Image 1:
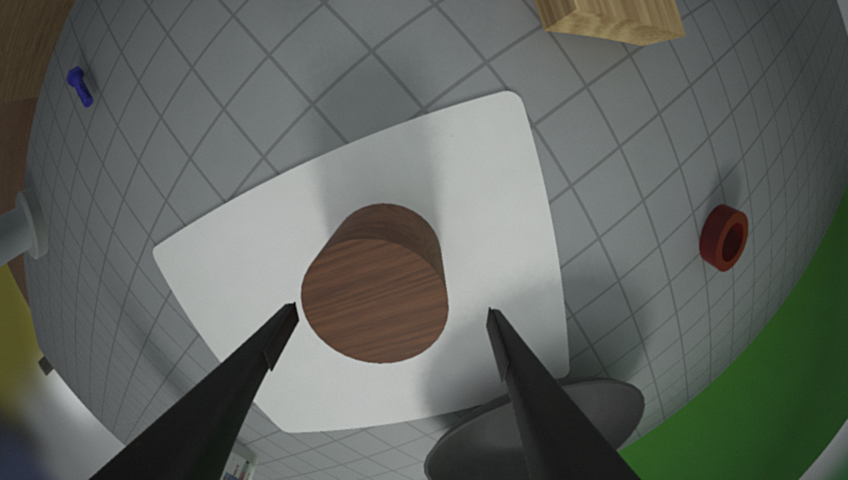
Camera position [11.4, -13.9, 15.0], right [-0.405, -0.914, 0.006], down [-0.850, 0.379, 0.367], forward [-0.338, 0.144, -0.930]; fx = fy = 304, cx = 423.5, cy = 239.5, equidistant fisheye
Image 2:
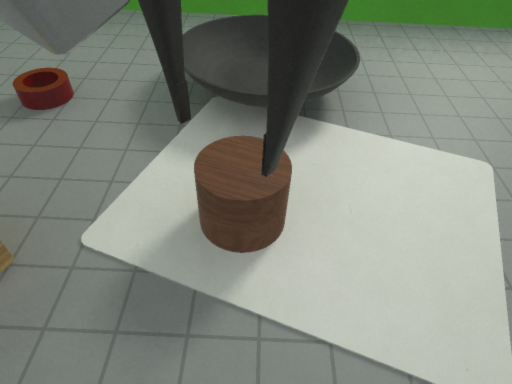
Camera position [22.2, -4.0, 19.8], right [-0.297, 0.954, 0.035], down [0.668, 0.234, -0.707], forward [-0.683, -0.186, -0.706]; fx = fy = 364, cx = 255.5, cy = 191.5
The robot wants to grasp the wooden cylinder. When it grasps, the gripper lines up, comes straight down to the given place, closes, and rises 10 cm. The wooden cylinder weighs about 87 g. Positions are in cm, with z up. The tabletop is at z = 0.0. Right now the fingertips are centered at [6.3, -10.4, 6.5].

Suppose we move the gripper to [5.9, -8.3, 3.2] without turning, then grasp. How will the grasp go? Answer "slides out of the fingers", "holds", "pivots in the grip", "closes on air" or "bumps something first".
bumps something first

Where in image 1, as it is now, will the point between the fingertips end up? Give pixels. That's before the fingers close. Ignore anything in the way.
[358, 293]

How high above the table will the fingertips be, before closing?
3.2 cm

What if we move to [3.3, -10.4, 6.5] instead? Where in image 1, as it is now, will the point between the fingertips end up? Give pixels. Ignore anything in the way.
[425, 372]

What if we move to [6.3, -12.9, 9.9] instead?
[470, 364]

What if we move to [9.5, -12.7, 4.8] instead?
[413, 192]

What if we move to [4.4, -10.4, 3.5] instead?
[415, 308]
